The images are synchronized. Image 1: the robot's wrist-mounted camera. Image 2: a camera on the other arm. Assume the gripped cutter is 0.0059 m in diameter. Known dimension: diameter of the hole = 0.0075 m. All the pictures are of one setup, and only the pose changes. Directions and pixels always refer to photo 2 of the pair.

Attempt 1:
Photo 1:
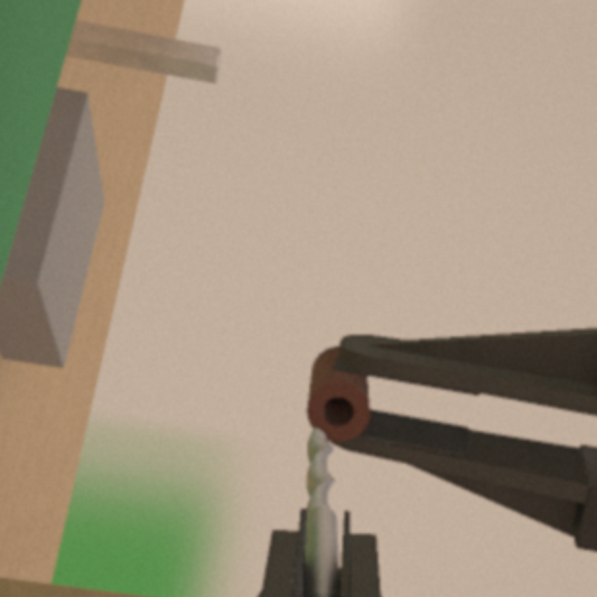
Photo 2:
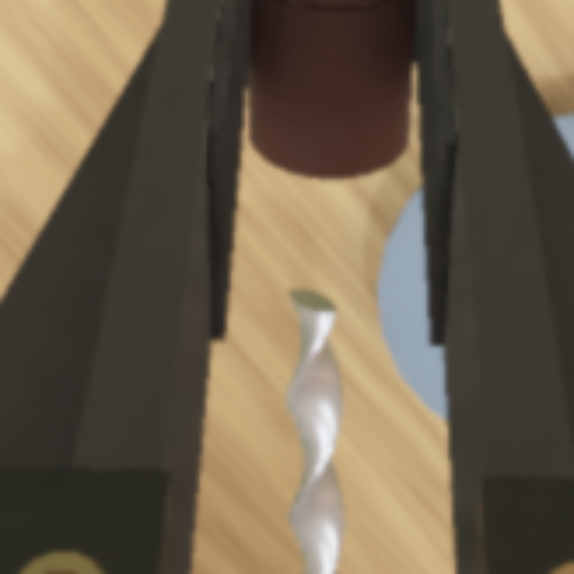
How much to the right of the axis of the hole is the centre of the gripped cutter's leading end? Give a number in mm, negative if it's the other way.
-1

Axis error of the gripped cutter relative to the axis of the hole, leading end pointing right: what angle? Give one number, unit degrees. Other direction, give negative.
-2.4
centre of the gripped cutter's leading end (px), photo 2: [312, 300]
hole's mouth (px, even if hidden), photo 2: [329, 131]
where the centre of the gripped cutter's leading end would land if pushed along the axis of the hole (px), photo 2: [318, 108]
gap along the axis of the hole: 22 mm

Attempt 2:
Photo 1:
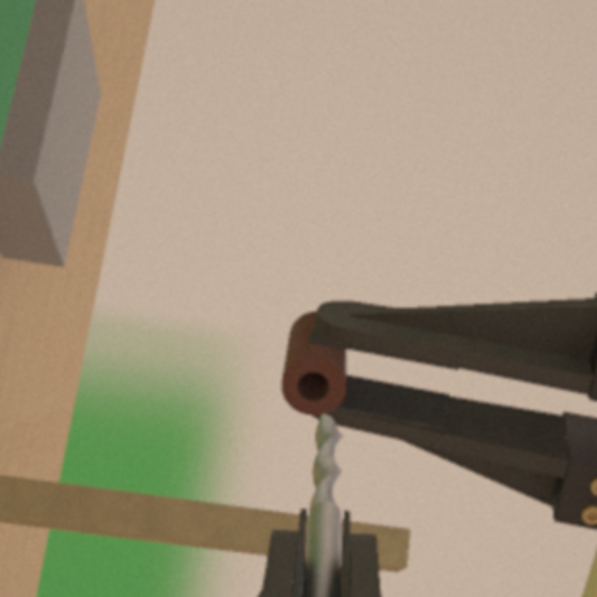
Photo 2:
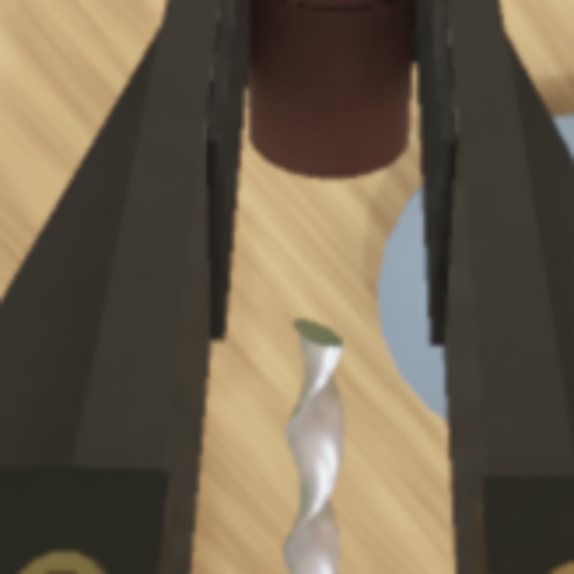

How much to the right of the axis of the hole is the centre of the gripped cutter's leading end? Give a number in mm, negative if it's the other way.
0

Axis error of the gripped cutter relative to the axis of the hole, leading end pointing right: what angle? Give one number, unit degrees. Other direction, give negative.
0.0
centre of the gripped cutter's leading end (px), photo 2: [317, 333]
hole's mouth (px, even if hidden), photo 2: [329, 131]
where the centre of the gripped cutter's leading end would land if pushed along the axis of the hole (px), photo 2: [323, 157]
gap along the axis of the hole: 19 mm

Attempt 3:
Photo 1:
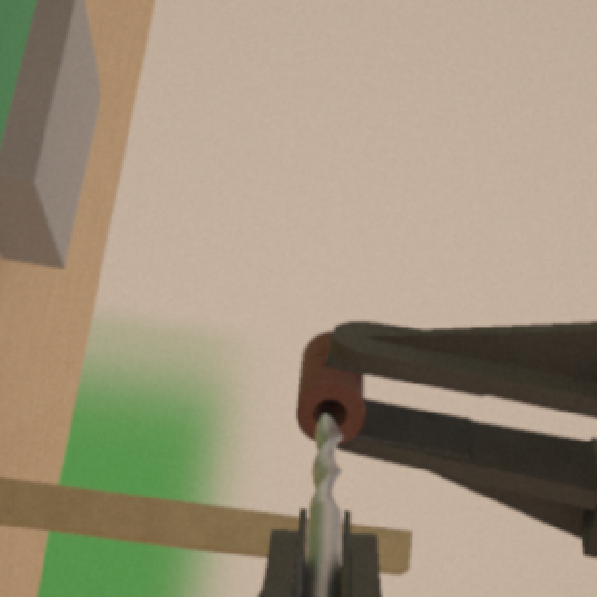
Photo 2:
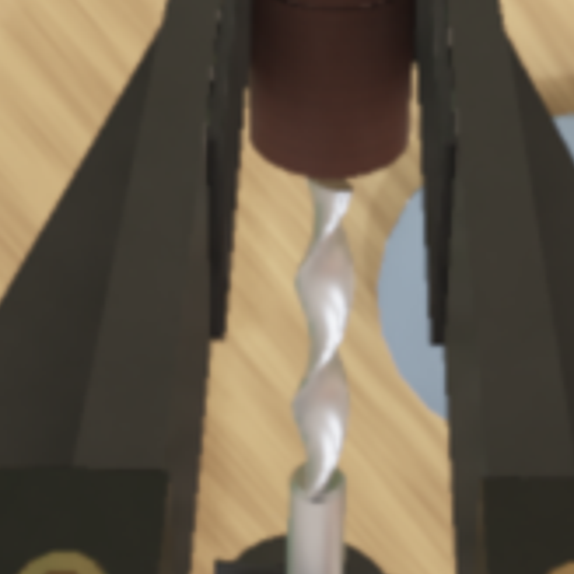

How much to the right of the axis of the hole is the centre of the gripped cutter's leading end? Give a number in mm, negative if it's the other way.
0

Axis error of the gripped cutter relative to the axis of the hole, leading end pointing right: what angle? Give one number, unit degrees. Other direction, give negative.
0.0
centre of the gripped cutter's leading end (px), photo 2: [327, 179]
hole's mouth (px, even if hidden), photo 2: [329, 131]
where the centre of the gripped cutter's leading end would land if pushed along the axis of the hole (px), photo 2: [329, 131]
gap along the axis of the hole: 5 mm

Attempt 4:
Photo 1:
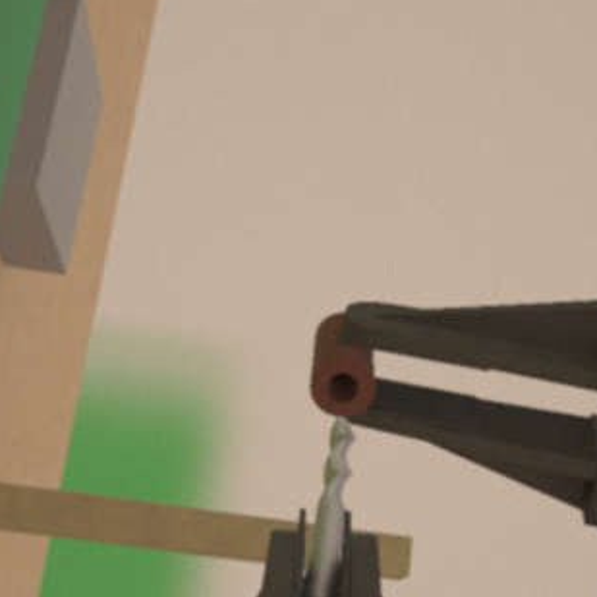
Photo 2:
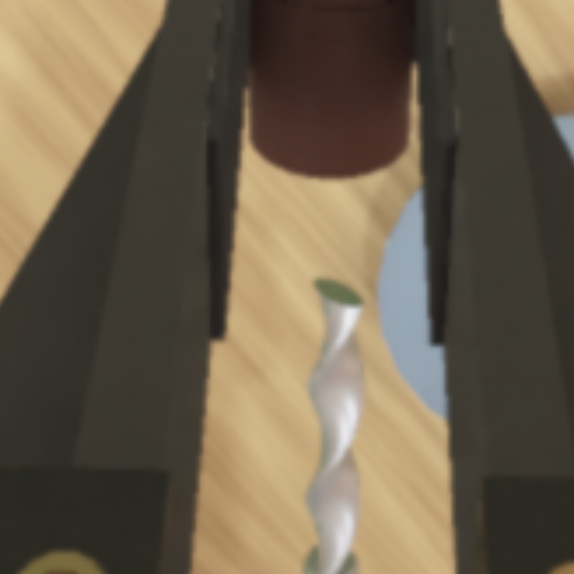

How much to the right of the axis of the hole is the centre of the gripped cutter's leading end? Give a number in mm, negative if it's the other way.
1

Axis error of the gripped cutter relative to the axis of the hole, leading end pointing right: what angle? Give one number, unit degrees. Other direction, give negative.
-0.4
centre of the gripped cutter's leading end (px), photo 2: [337, 292]
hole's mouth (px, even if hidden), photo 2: [329, 131]
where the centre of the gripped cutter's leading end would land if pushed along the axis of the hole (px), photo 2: [343, 137]
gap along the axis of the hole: 17 mm

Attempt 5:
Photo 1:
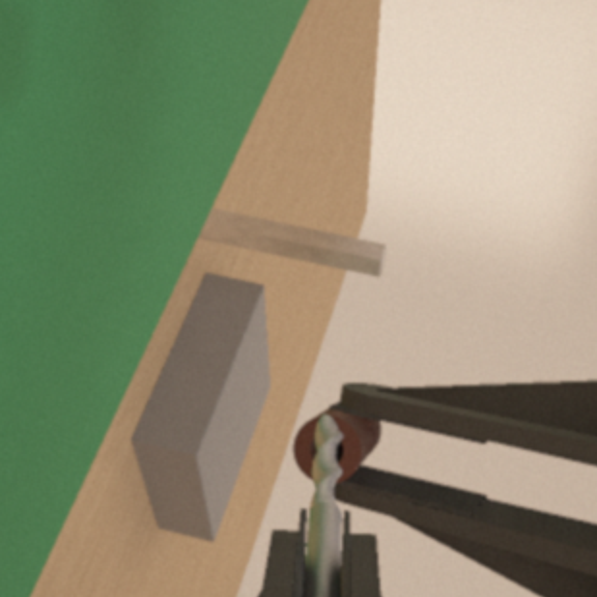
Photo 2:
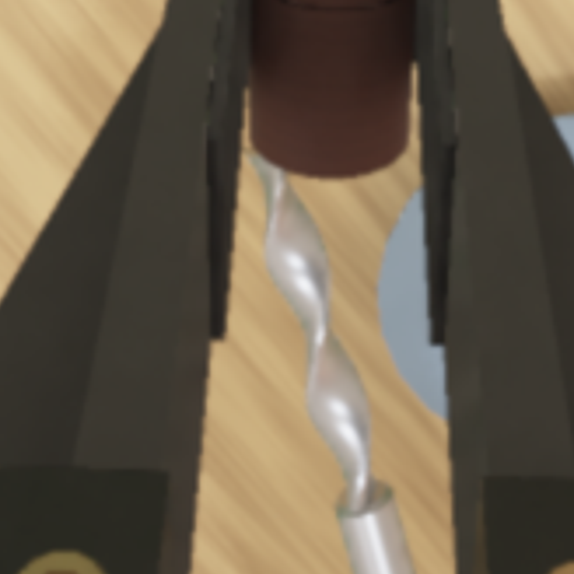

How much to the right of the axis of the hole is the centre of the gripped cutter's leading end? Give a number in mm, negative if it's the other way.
-6

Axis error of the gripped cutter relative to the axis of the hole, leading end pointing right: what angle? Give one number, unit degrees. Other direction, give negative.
-16.5
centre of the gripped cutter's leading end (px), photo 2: [266, 149]
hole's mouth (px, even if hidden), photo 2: [329, 131]
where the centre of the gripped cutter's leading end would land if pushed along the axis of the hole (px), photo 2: [266, 130]
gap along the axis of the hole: 2 mm

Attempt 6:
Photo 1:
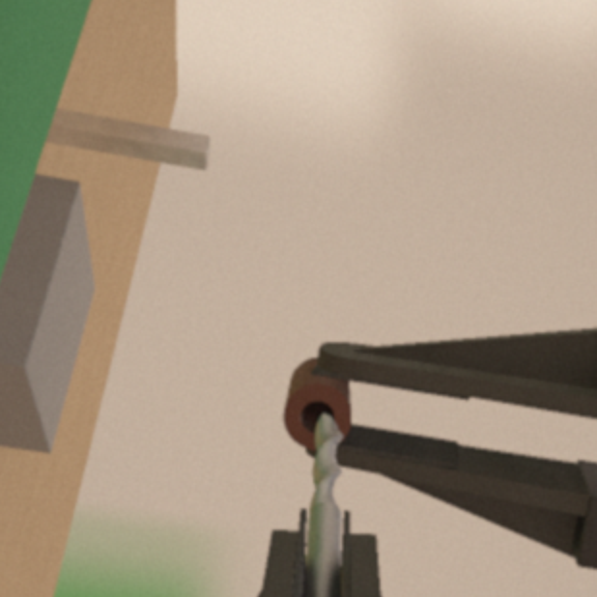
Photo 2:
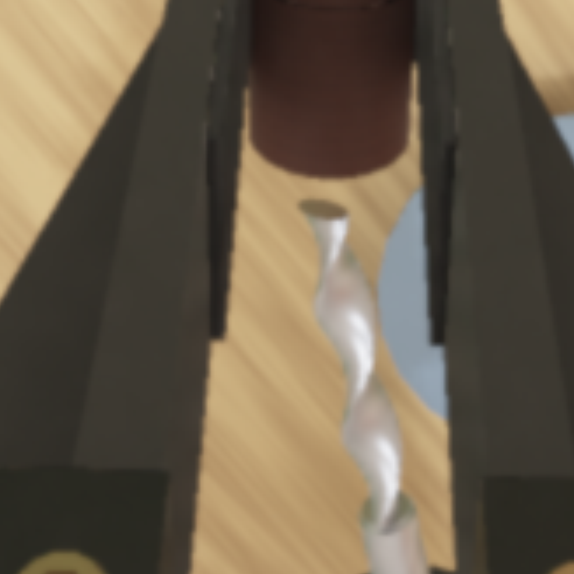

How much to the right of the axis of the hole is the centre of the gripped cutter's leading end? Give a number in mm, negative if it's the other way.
0

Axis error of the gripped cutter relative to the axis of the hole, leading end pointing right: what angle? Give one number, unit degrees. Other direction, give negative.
-11.8
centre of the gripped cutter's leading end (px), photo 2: [323, 209]
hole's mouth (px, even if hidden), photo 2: [329, 131]
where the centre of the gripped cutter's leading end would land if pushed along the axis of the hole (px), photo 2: [324, 148]
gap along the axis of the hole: 7 mm
